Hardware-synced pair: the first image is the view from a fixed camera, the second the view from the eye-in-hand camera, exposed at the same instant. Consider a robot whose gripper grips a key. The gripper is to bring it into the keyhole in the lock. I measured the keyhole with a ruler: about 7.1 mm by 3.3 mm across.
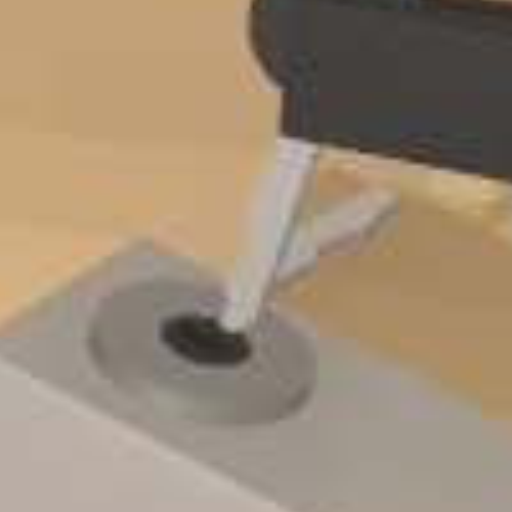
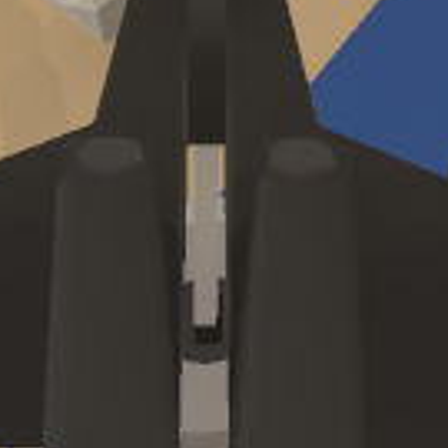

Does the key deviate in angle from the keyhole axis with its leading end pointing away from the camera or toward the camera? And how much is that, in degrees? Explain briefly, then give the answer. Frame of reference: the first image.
Leading end at [231, 327]
20 mm back along its center line: [278, 193]
If it were straight, that would be at [269, 196]
The difference has a component of 7.1 px away from the camera
At about 3.6 px/mm, that's 7.1 / 3.6 = 2.0 mm
Its tail end leans asin(2.0 / 20) = 6° that way, so its leading end points toward the camera
Answer: Toward, 6 degrees
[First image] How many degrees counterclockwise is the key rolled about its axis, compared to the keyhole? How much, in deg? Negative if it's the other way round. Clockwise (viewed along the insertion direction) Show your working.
Across its leading end, its midline runs from [225, 324] to [237, 330]
Matched to the keyhole, that would run from [225, 324] to [237, 330]
So it's rolled about 0°
Answer: 0
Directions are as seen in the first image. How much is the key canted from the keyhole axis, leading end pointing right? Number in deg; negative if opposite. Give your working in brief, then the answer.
Leading end at [231, 327]
20 mm back along its center line: [278, 193]
If it were straight, that would be at [269, 196]
The difference has a component of 8.0 px right
At about 7.72 px/mm, that's 8.0 / 7.72 = 1.0 mm
Its tail end leans asin(1.0 / 20) = 3° that way, so its leading end points left
Answer: -3
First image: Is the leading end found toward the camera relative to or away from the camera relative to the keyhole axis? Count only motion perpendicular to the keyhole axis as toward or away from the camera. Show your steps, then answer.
The first image: leading end at [231, 327], keyhole at [205, 341]
The second image: leading end at [204, 318], keyhole at [207, 319]
Let g be the gap along the axis, d the offset away from the first image's camera, and s the offset to the right in the first image
s ≈ 2.7 mm
In the first image it looks 2.6 mm out along the axis: 0.87 g + 0.49 d = 2.6
In the second image it looks -0.3 mm across the axis (right is positive): 0.97 d + 0.25 s = -0.3
Solving: g = 3.6 mm, d = -1.0 mm
Answer: Toward
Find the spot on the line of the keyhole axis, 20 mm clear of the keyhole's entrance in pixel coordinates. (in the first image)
[243, 211]
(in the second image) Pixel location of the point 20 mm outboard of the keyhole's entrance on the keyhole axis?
[188, 198]
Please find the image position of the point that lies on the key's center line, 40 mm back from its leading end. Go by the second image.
[206, 54]
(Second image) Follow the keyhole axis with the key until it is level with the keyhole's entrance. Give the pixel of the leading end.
[208, 339]
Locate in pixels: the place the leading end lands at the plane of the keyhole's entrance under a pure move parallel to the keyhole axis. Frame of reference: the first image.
[224, 350]
